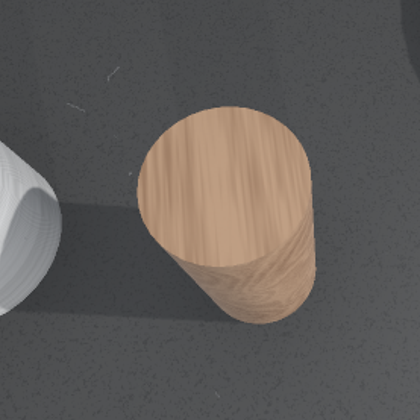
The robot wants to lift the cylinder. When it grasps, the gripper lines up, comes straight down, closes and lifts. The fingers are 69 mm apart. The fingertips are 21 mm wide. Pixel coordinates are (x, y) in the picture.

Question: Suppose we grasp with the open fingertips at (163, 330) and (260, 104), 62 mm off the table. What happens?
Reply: It's held firmly, and lifts cleanly.
